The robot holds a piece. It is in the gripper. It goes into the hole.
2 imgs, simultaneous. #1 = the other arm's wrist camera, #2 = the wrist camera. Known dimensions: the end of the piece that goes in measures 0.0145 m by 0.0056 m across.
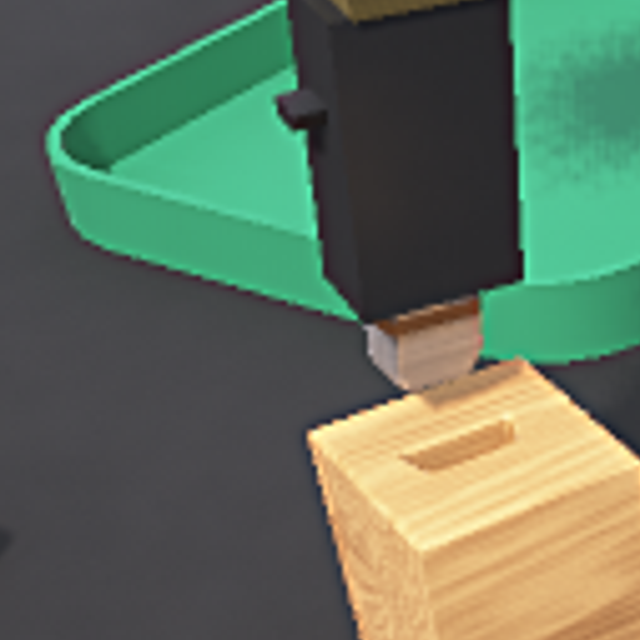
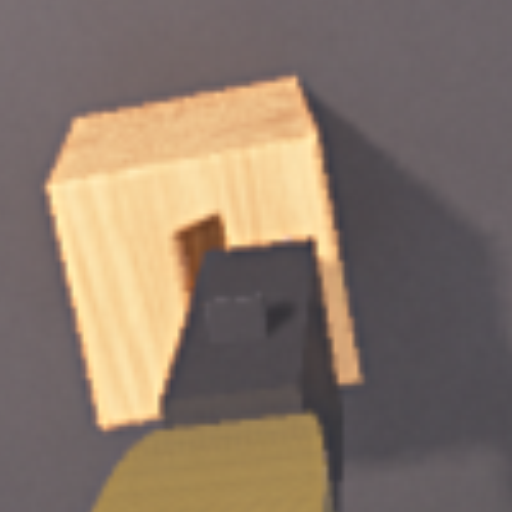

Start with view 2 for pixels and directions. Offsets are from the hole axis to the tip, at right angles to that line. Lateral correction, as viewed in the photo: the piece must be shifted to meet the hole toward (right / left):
Left
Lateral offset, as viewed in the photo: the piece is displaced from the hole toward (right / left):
Right
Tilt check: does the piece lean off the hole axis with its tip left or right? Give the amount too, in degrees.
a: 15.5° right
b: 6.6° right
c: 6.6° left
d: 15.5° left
b
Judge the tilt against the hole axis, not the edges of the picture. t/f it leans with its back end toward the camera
false
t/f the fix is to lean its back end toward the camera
true
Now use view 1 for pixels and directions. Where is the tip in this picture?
x=433, y=375
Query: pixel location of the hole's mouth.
x=465, y=444
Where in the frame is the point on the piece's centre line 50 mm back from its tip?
x=399, y=1
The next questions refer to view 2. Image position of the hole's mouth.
x=208, y=279
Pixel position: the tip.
x=282, y=287
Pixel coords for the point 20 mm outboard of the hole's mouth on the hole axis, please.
x=210, y=333
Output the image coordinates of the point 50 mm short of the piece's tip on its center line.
x=250, y=496
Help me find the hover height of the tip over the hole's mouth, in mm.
5.6 mm
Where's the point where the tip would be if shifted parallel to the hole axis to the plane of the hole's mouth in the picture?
x=280, y=273
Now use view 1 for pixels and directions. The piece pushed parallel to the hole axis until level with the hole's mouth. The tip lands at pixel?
x=441, y=412
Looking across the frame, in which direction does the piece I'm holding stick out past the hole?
To the left.
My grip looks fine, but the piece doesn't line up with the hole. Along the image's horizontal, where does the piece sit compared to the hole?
To the left of it.
